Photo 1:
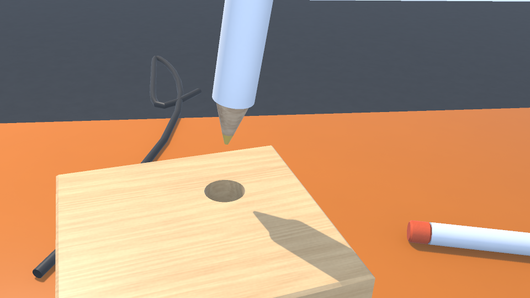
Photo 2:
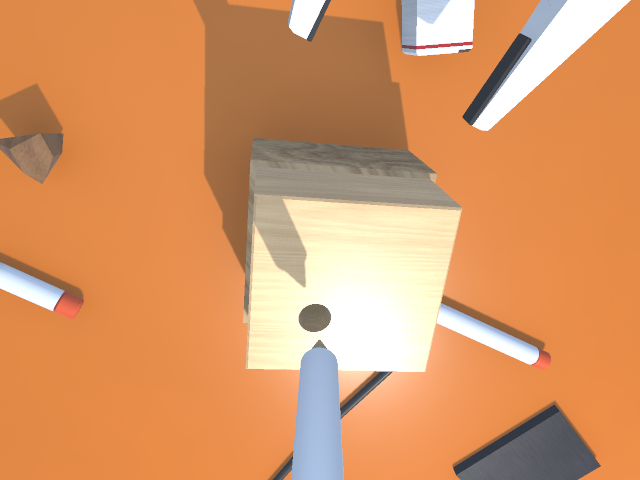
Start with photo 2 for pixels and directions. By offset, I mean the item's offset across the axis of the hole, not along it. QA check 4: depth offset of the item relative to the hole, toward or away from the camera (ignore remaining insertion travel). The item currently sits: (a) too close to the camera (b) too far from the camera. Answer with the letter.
a

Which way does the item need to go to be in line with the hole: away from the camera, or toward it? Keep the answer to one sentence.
It needs to go away from the camera.

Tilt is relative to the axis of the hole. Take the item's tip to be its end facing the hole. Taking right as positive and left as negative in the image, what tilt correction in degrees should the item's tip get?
-5°

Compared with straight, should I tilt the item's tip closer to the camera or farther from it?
Closer to the camera.

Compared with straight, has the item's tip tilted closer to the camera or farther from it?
Farther from the camera.
